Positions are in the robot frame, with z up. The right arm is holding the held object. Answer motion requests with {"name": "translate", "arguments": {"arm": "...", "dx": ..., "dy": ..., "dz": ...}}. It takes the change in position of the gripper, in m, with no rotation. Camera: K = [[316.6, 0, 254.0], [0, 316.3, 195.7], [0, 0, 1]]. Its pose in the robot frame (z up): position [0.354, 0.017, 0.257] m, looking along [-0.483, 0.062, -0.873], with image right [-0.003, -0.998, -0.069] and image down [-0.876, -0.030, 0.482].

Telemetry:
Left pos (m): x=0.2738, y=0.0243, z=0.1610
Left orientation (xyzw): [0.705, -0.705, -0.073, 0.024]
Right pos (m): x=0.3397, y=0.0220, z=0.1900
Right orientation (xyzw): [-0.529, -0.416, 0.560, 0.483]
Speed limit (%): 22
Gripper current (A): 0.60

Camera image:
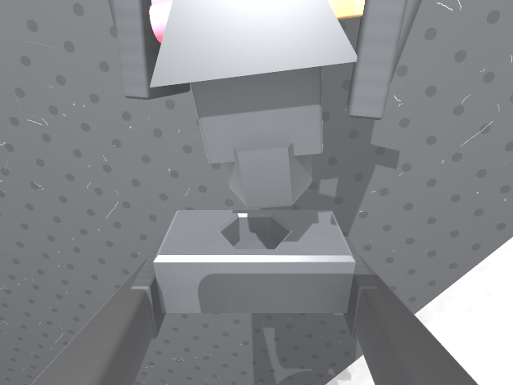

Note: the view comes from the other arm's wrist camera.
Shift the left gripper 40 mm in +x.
{"name": "translate", "arguments": {"arm": "left", "dx": 0.0400, "dy": 0.0000, "dz": 0.0000}}
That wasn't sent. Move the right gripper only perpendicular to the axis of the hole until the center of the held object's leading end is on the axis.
{"name": "translate", "arguments": {"arm": "right", "dx": -0.0010, "dy": 0.0052, "dz": -0.0195}}
